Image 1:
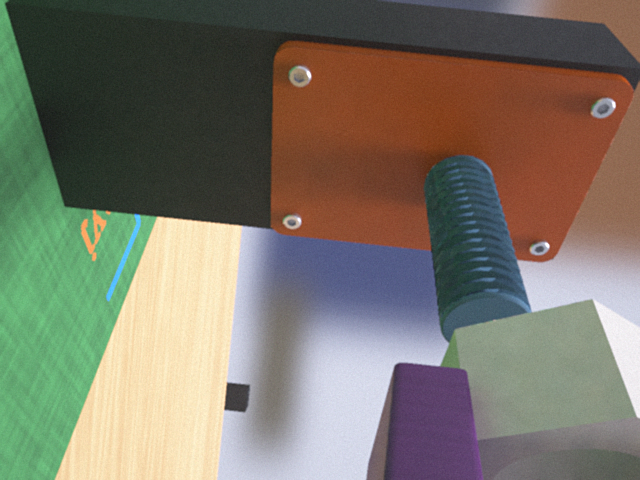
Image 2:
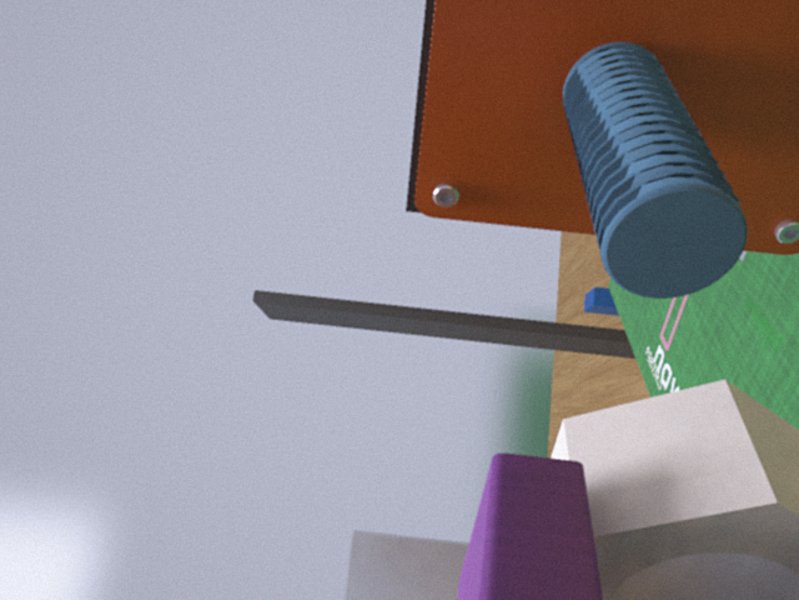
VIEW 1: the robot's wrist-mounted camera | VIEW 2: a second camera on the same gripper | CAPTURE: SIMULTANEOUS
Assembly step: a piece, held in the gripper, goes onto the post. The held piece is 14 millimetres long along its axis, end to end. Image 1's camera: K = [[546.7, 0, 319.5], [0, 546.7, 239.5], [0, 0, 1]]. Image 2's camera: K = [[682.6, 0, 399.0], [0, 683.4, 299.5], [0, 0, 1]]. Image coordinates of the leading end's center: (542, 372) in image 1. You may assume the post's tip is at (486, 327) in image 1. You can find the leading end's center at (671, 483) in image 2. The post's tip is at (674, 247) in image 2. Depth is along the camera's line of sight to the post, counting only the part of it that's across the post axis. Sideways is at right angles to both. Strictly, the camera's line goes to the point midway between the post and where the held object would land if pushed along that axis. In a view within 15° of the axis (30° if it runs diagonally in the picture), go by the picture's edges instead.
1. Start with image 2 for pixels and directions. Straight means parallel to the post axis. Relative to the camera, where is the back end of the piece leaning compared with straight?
Toward the camera
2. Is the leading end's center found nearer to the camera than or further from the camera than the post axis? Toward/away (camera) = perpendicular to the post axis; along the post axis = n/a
further
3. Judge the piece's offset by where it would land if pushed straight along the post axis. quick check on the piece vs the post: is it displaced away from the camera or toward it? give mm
away from the camera, 13.3 mm
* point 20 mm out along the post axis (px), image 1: (507, 434)
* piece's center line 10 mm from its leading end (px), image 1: (562, 450)
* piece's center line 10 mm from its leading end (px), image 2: (696, 571)
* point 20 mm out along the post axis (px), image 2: (726, 379)
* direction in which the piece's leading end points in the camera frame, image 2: [0.09, -0.59, 0.80]
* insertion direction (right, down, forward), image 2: [0.08, -0.64, 0.76]
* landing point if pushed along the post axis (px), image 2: (635, 346)
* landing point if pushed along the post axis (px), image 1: (512, 262)
